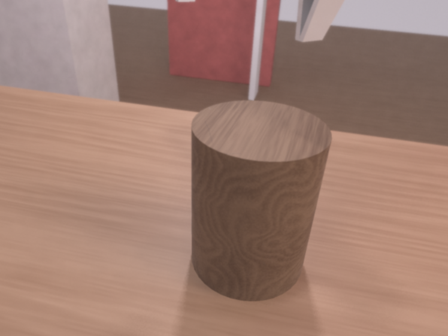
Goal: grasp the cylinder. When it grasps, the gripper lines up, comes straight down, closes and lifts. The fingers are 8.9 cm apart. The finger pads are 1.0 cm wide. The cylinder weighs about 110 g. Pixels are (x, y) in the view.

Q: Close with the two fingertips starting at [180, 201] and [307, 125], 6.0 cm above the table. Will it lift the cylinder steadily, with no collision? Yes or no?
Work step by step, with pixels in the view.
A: Way in: clear.
The fingers overlap it by 1.4 cm from their tips.
Width at the pads: 5.6 cm
Once gripped, the pads press on it head-on.
Weight: about 110 g
Center of mass: [253, 198], 0.0 cm horizontally from the middle of where it's gripped
The pads can hold that.
Answer: Yes
